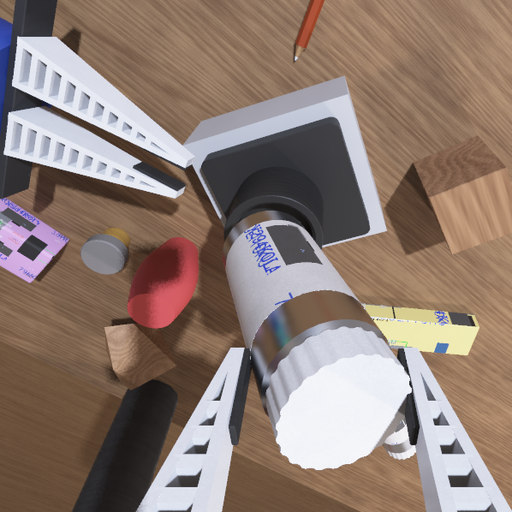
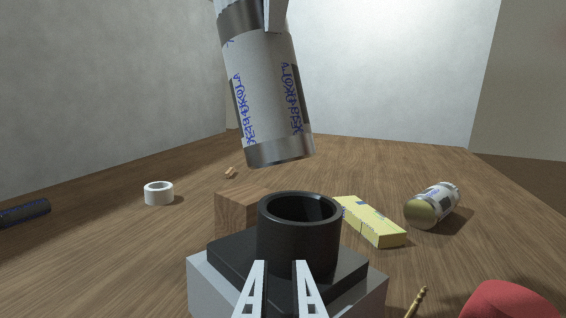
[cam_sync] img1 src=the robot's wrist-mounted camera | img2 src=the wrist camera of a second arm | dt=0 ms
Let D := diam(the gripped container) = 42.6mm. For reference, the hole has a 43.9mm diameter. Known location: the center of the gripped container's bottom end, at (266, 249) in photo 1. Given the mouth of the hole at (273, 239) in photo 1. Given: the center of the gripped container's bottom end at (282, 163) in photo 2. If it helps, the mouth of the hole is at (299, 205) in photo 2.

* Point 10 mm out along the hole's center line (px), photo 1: (271, 249)
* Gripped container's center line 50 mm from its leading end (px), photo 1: (294, 307)
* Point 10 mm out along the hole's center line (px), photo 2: (300, 191)
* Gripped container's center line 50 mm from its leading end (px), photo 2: (265, 82)
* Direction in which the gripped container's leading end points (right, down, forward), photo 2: [0.21, 0.98, 0.02]
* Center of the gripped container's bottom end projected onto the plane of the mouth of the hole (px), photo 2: (280, 208)
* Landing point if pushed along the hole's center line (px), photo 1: (272, 217)
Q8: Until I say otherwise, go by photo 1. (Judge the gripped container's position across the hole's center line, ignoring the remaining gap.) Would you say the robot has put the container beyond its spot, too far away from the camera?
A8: No
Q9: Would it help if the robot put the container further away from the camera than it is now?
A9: Yes
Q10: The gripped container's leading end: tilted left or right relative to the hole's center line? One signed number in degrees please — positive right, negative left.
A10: -17
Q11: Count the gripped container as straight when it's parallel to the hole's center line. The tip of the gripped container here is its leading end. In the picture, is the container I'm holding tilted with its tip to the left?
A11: Yes
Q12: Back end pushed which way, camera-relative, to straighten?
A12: Away from the camera.
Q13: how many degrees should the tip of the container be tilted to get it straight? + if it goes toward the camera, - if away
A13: +12°
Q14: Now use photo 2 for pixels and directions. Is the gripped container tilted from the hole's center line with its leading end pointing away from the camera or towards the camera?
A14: Towards
